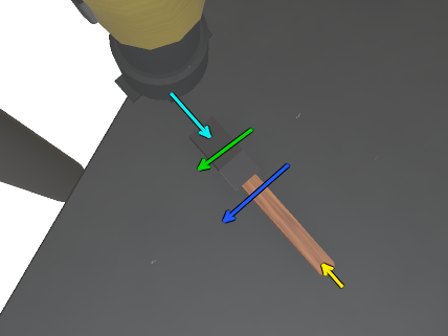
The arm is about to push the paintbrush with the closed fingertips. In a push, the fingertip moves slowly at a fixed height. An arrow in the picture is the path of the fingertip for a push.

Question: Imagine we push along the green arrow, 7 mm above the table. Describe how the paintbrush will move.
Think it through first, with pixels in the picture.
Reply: The push goes from (251, 129) to (199, 168).
In the picture, it goes mostly left.
The center of mass is at (256, 189).
The push's line passes above the center of mass.
Pushing left, above the center of mass, turns it counterclockwise.
Answer: It slides, and turns counterclockwise by about 25° (seen from above).
